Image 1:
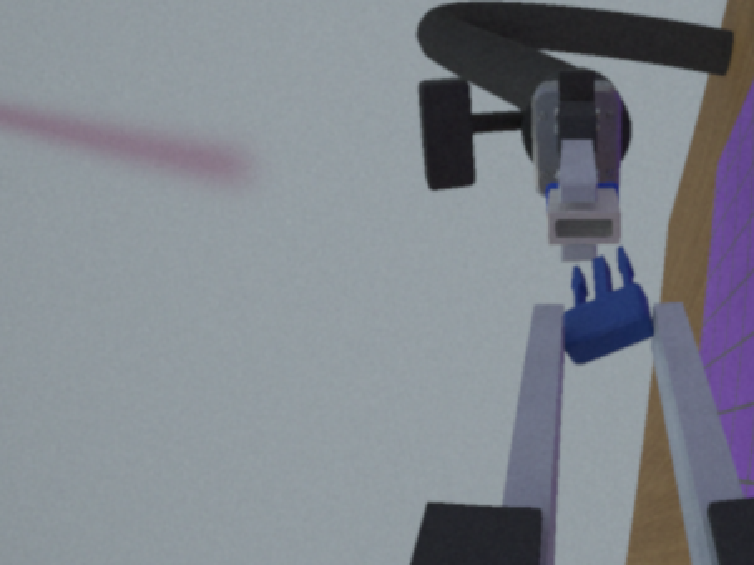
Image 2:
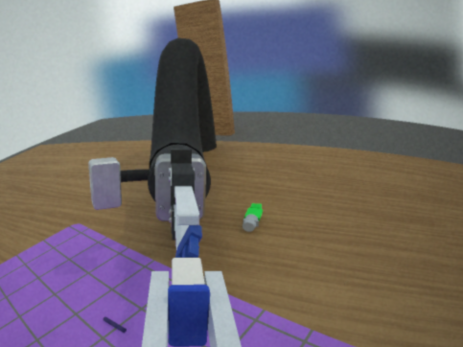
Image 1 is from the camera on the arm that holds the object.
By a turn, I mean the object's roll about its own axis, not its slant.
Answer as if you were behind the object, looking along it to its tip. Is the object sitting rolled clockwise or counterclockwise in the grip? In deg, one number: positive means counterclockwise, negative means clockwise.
+25
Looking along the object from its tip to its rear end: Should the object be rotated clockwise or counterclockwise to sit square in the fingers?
Counterclockwise
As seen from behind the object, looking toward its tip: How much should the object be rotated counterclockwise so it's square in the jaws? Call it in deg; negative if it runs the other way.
-25
